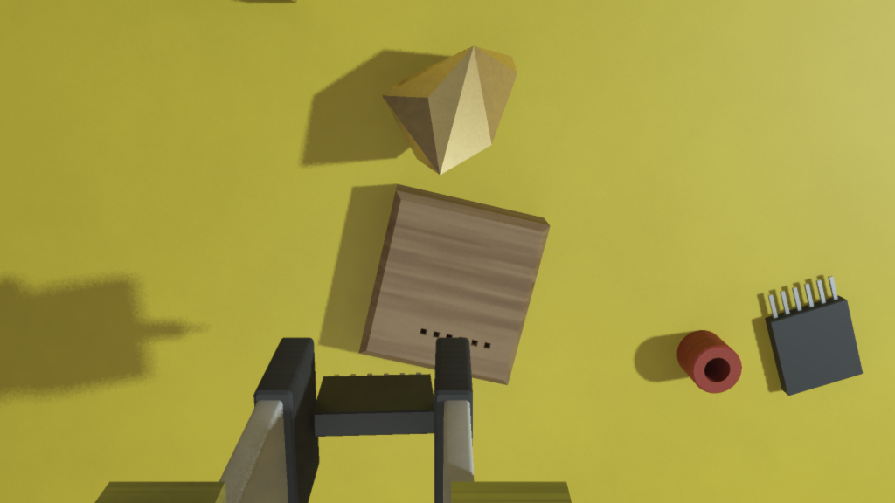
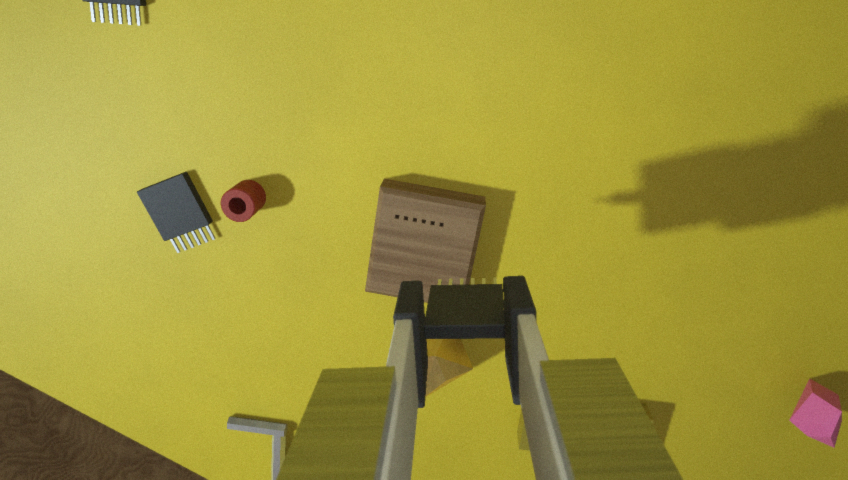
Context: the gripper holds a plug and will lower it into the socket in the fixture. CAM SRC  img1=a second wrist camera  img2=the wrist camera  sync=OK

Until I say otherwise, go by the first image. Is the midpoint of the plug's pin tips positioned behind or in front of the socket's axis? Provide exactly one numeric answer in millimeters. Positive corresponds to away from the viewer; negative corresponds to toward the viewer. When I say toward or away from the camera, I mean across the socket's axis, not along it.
-5.9
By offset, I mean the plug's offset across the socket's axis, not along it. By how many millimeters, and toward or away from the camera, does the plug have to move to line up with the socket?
5.9 mm away from the camera.
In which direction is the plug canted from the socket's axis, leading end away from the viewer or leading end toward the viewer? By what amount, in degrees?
4 degrees away
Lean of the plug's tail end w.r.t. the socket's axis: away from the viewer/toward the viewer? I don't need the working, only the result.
Toward
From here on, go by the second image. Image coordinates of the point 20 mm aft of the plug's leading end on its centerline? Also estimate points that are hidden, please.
(465, 312)
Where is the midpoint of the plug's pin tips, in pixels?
(467, 279)
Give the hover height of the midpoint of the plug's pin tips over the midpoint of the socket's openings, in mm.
43.4
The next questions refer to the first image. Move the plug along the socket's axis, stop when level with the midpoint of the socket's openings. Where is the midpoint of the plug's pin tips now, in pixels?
(386, 317)
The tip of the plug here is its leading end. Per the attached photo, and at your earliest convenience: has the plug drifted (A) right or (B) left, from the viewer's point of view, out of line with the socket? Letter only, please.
B
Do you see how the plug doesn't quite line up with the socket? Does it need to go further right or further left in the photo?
It needs to go further right.
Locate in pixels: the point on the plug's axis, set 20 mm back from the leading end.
(375, 405)
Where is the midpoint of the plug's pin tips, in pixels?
(377, 375)
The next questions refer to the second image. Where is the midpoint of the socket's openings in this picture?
(419, 220)
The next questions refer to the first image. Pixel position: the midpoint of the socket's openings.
(455, 338)
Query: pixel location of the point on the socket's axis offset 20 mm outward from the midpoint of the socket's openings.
(458, 364)
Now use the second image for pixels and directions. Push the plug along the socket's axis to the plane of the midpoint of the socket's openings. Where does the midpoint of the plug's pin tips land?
(467, 233)
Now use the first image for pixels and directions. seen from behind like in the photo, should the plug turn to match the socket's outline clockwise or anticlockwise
clockwise
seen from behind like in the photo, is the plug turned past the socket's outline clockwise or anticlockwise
anticlockwise
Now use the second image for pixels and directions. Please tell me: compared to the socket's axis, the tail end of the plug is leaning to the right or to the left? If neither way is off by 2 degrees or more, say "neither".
neither
